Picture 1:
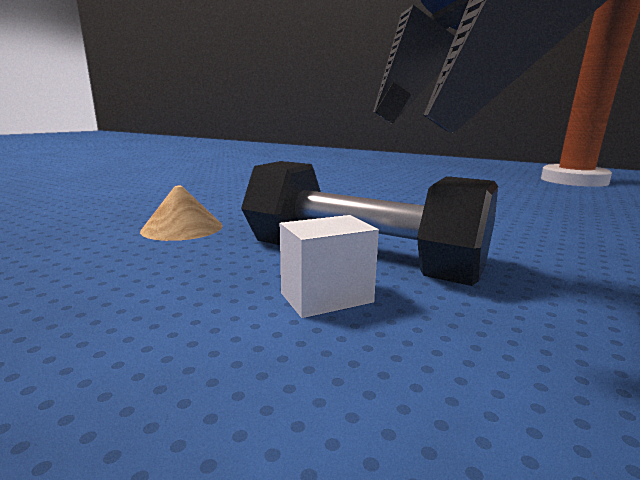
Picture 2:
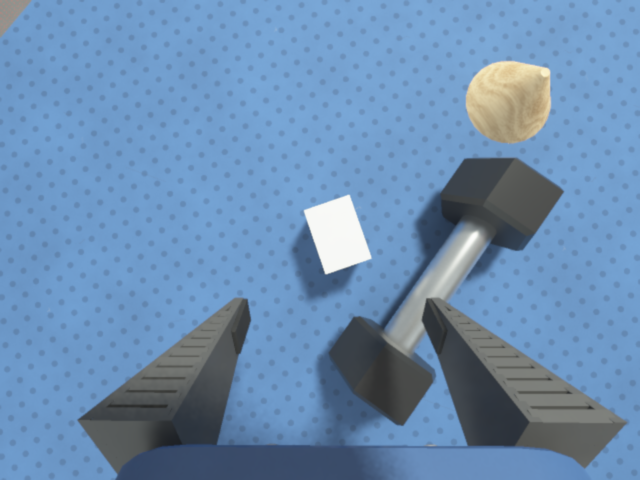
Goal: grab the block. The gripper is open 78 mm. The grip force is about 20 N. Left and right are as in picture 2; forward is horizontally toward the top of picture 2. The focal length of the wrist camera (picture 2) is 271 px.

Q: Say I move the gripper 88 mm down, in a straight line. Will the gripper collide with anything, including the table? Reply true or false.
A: true

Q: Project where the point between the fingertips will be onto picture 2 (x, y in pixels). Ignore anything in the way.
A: (330, 284)
